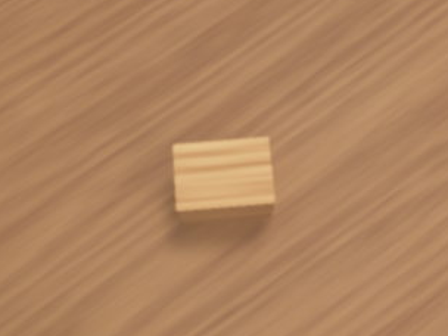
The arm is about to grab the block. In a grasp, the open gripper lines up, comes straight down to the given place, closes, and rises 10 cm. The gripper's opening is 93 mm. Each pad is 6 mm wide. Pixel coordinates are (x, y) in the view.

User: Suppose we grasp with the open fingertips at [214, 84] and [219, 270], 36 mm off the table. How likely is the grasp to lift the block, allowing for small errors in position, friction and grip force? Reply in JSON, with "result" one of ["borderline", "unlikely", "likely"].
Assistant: {"result": "borderline"}
